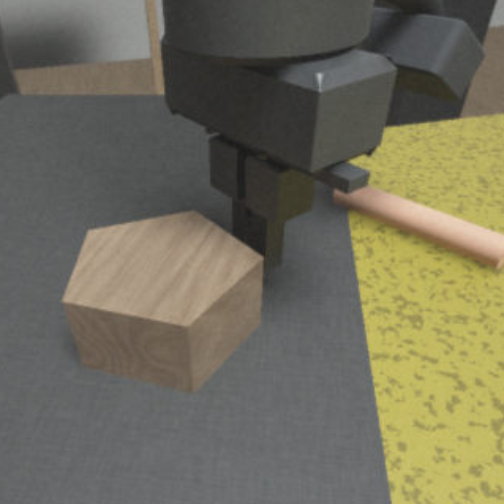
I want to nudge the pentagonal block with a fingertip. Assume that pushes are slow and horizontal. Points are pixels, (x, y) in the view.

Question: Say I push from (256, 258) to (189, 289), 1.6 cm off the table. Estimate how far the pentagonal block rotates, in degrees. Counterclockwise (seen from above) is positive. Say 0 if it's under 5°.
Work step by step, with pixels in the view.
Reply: In the view, it goes mostly left.
The center of mass is at (164, 294). Projected to the push's height, it's at (164, 299).
The push's line passes through the center of mass.
Pushing left, through the center of mass, slides it with almost no turn.
Answer: 0
